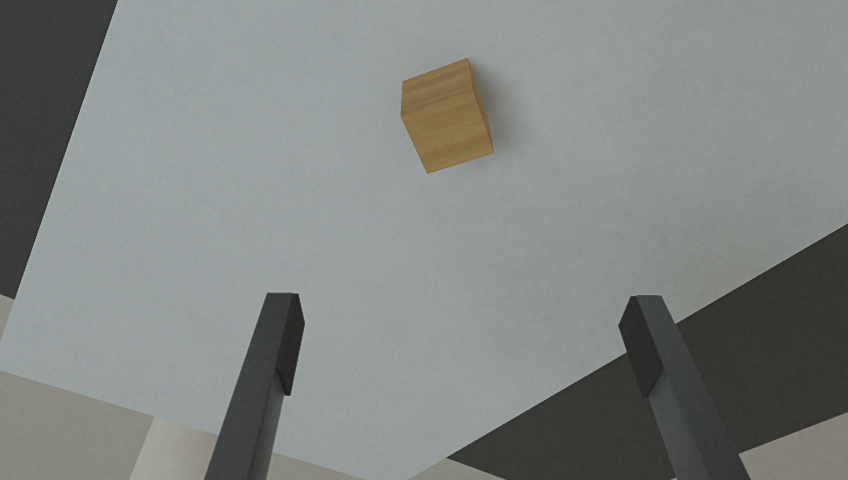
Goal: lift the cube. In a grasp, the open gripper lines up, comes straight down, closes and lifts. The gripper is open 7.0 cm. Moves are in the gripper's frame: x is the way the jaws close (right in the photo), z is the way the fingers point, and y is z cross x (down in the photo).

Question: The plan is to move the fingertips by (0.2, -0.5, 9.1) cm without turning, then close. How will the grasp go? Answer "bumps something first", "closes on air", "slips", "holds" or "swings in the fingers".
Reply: holds

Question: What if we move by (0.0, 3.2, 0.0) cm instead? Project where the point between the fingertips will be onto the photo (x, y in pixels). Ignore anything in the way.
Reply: (455, 389)

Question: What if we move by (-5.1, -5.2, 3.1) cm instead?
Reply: (203, 7)

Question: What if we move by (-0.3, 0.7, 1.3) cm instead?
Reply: (448, 284)

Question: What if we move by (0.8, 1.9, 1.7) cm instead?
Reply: (487, 306)

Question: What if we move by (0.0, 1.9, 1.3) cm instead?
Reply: (456, 318)

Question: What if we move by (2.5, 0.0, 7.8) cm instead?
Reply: (528, 123)

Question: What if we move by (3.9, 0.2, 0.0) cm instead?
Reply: (640, 317)
